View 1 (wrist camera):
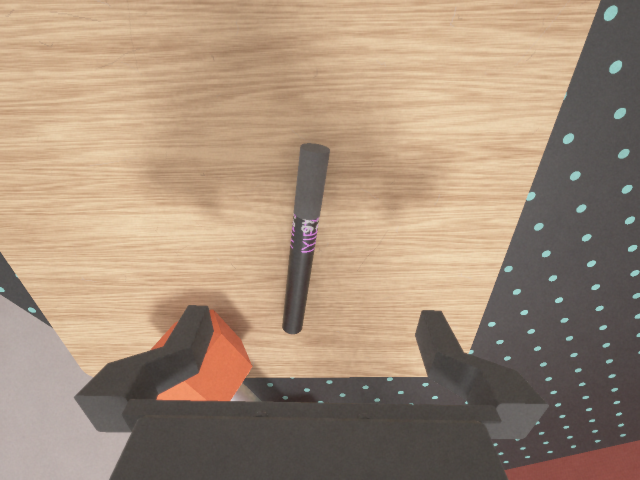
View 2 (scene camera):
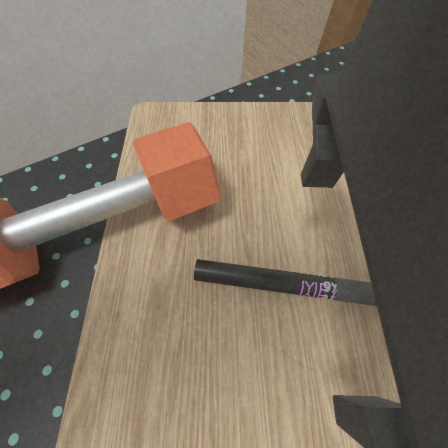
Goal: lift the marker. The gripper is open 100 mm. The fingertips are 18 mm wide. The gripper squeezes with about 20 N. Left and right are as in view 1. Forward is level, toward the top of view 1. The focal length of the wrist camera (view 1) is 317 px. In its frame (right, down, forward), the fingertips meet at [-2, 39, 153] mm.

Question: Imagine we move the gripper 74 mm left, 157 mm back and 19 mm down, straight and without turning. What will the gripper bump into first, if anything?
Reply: The dumbbell

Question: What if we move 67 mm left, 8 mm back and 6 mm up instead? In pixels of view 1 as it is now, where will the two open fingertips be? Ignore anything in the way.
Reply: [70, 341] and [279, 345]

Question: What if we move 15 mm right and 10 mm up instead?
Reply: [236, 336] and [455, 340]
